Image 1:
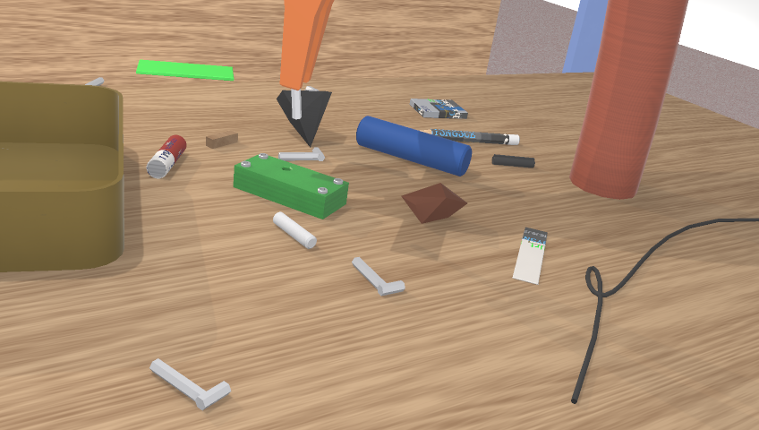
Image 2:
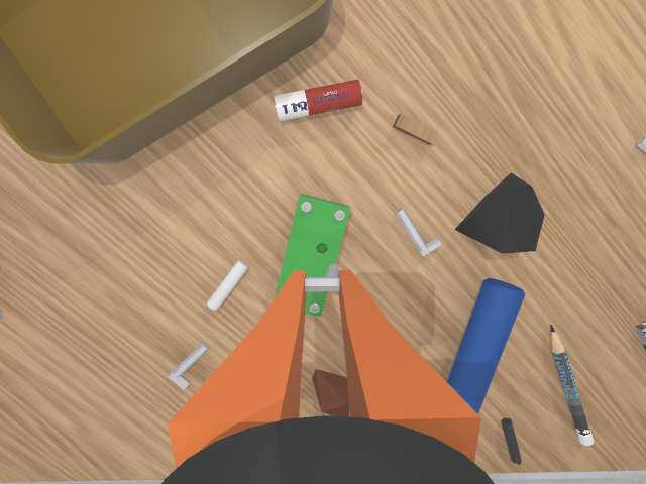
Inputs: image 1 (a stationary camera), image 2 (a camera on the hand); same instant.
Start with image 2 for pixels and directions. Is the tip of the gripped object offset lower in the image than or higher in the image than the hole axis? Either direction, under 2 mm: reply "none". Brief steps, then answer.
Tip at (333, 269), hole at (322, 248)
Gap along the axis ≈ 35.7 mm
Pushed straight in, it lands at (329, 252)
Its miss has a component of 4.1 px toward the bottom of the picture
Scale that way ≈ 1.58 px/mm
Offset = 4.1 / 1.58 = 2.6 mm
=> lower

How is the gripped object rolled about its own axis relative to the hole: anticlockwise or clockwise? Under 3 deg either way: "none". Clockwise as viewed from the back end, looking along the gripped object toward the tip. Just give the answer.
anticlockwise

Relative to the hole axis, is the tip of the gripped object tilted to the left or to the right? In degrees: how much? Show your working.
Tip at (333, 269)
30 mm back along its center line: (332, 282)
If it were straight, that would be at (337, 289)
The difference has a component of 5.4 px to the left
At about 2.29 px/mm, that's 5.4 / 2.29 = 2.4 mm
Its back end leans asin(2.4 / 30) = 5° that way, so its tip points to the right
=> 5 deg right

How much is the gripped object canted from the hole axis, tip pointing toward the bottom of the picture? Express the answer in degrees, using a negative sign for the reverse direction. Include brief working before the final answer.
Tip at (333, 269)
30 mm back along its center line: (332, 282)
If it were straight, that would be at (337, 289)
The difference has a component of 6.7 px toward the top of the picture
At about 2.18 px/mm, that's 6.7 / 2.18 = 3.1 mm
Its back end leans asin(3.1 / 30) = 6° that way, so its tip points toward the bottom of the picture
=> 6
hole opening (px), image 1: (286, 168)
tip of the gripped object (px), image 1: (297, 118)
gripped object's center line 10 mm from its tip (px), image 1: (296, 103)
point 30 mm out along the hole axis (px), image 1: (290, 127)
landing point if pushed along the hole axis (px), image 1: (292, 166)
